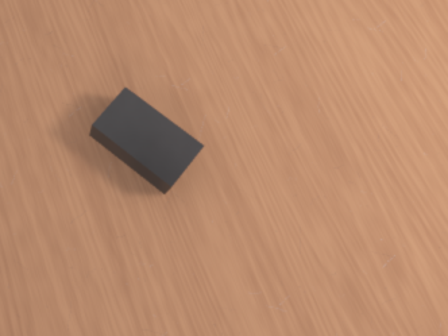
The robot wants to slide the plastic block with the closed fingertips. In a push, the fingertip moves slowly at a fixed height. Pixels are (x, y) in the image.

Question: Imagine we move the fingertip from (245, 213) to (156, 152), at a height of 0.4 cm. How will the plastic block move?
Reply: It slides along with almost no turn.
